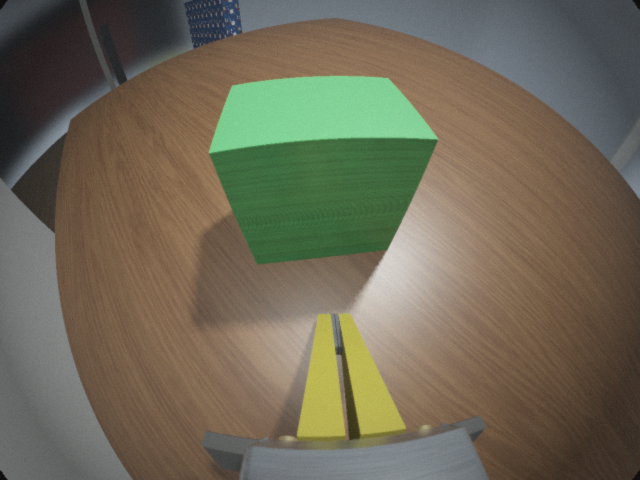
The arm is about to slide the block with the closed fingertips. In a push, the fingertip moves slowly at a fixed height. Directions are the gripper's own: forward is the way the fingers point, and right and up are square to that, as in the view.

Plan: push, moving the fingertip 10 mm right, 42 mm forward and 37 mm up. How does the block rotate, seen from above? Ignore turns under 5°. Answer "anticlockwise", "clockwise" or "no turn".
anticlockwise

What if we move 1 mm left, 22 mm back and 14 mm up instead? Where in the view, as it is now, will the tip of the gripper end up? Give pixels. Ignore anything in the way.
(336, 319)

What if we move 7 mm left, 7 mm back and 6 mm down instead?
(322, 334)
